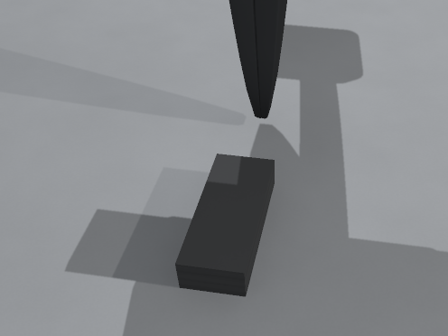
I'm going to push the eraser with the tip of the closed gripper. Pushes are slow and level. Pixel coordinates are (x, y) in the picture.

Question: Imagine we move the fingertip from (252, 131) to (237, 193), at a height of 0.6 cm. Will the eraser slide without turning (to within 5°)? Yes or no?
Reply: Yes
